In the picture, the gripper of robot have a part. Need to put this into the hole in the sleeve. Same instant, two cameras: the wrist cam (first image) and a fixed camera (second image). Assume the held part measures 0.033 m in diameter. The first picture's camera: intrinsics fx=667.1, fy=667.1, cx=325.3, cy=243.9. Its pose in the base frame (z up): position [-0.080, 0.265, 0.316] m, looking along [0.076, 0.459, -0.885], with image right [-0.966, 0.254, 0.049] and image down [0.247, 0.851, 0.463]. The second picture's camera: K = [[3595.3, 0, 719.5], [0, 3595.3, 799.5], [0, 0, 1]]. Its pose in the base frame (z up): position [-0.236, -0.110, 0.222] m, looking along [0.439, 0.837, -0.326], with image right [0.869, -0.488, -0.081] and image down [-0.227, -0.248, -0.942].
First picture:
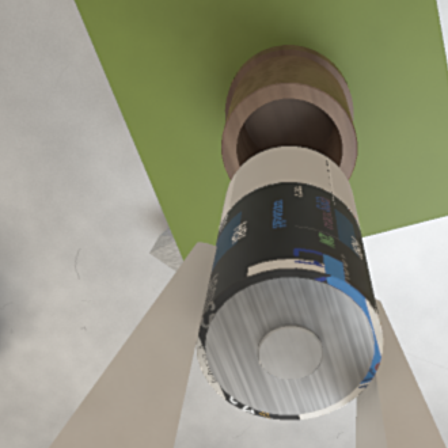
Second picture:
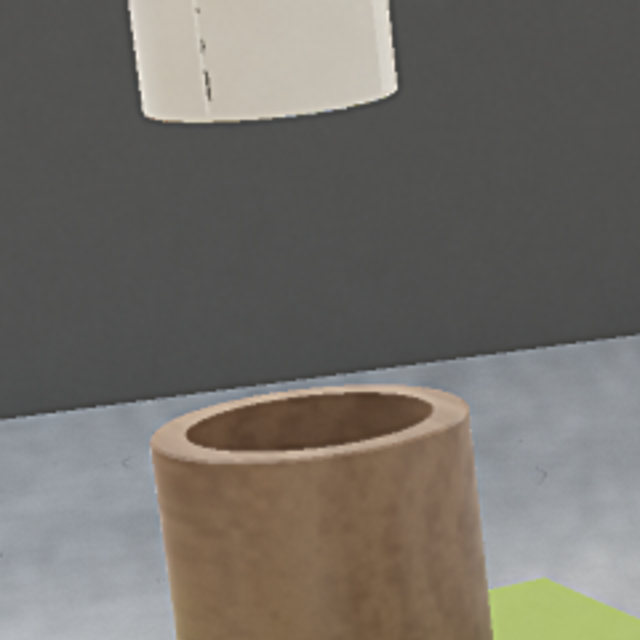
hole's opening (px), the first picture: (289, 150)
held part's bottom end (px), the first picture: (290, 207)
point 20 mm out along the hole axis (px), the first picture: (289, 174)
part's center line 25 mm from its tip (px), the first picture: (290, 253)
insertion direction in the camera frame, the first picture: [-0.05, -0.46, 0.89]
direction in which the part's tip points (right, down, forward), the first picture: [-0.05, -0.46, 0.89]
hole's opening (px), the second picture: (309, 421)
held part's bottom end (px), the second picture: (271, 102)
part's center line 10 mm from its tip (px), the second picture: (261, 24)
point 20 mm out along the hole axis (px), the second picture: (291, 273)
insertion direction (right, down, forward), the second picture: [0.08, 0.94, 0.33]
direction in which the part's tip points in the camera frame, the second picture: [0.08, 0.94, 0.33]
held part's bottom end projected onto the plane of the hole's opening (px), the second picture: (309, 421)
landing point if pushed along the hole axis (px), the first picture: (289, 150)
